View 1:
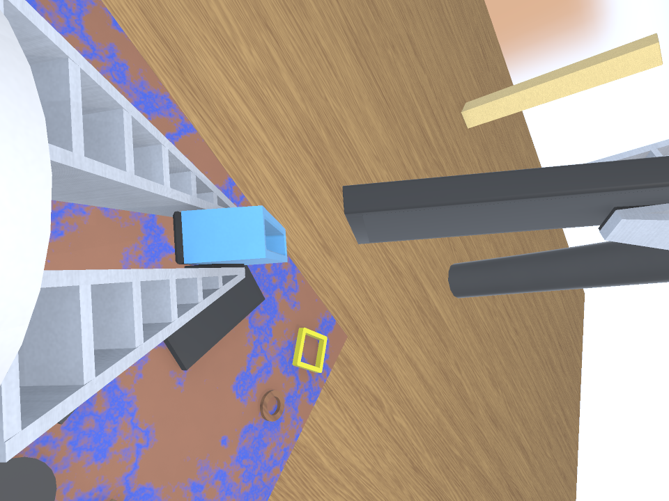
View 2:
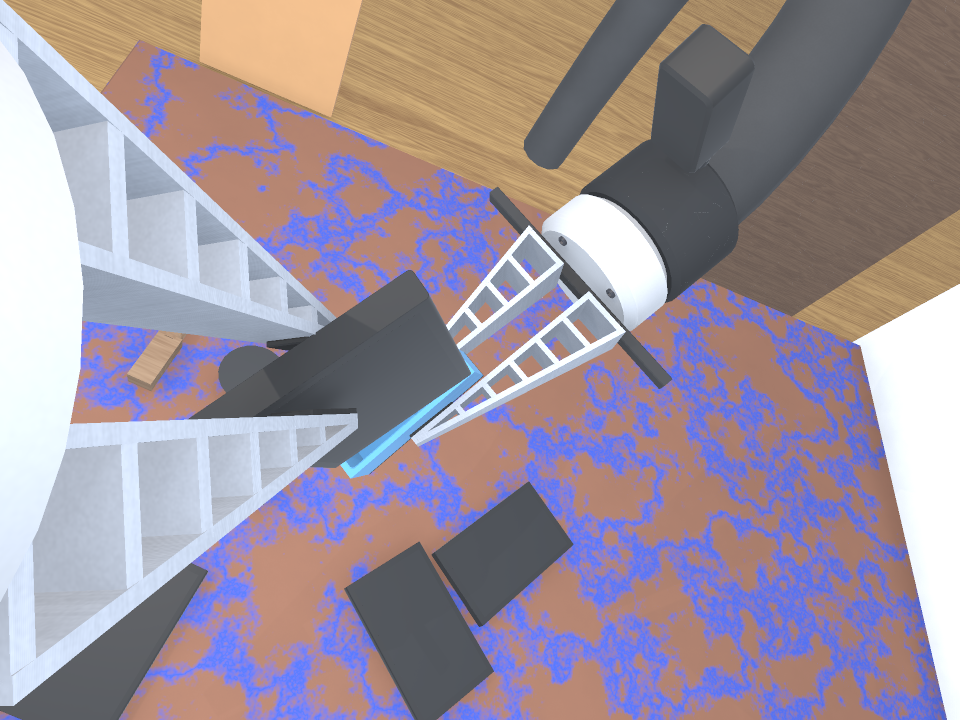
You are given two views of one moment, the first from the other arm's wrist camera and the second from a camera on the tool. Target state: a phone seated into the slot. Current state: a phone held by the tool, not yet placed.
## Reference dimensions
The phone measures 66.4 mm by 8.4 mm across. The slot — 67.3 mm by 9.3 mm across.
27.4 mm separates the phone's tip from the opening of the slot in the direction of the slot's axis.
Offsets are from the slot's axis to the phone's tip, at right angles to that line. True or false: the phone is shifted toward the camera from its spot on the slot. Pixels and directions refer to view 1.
True
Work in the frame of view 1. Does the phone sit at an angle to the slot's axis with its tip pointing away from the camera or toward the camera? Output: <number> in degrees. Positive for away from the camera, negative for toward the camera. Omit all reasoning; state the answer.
7.5
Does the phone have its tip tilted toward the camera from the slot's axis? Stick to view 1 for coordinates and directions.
No
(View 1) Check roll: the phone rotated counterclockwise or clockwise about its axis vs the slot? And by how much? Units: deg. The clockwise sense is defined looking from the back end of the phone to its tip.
Clockwise, 4.9 degrees
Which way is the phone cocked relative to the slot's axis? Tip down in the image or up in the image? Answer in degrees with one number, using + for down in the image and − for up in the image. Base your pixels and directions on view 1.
0.7
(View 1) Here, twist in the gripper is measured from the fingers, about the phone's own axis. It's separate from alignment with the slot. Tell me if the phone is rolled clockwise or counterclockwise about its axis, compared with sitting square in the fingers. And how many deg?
Counterclockwise, 29.7 degrees
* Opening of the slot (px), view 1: [277, 240]
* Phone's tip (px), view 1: [351, 220]
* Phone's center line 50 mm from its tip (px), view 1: [495, 208]
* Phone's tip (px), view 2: [397, 412]
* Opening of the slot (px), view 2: [401, 412]
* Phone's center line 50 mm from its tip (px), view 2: [366, 397]
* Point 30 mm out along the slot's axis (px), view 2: [379, 411]
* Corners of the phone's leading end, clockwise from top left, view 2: [322, 451], [460, 356], [472, 373], [333, 469]
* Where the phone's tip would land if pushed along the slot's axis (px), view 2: [416, 413]
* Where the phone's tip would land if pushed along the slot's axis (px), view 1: [275, 226]
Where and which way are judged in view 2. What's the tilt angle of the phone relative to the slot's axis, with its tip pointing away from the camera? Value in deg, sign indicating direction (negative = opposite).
5.5
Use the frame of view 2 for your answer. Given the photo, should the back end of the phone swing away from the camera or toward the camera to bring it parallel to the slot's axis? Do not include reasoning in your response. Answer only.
Away
